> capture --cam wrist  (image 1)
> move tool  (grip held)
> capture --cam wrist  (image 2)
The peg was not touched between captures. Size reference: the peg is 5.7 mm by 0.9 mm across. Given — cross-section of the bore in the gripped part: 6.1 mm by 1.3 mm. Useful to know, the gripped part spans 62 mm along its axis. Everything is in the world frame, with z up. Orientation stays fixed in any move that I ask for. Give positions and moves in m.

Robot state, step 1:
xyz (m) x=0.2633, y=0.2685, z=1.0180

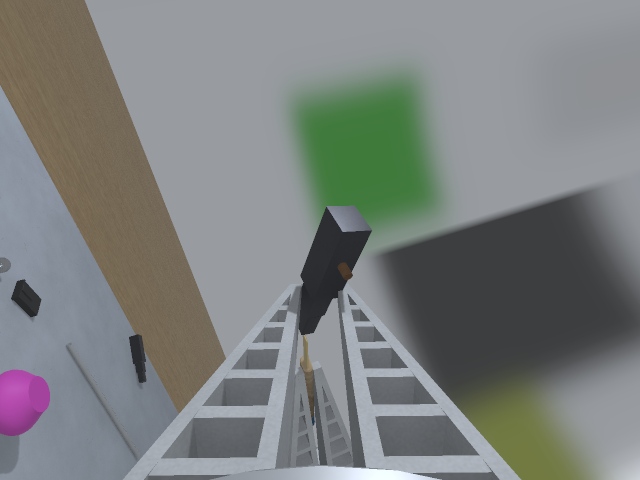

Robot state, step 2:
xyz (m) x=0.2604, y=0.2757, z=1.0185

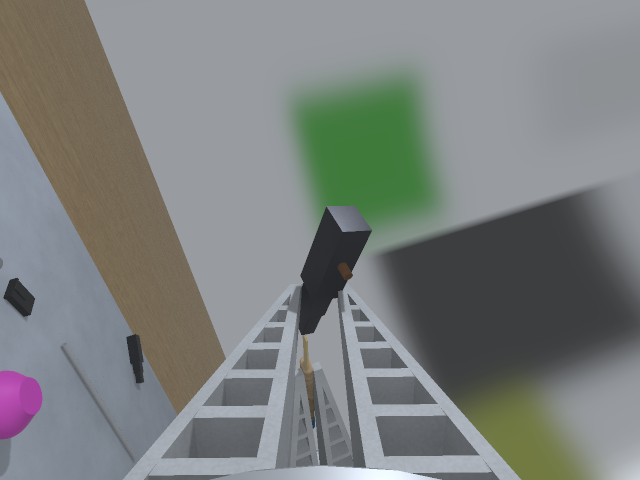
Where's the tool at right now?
x=0.2604, y=0.2757, z=1.0185
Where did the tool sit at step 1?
x=0.2633, y=0.2685, z=1.0180
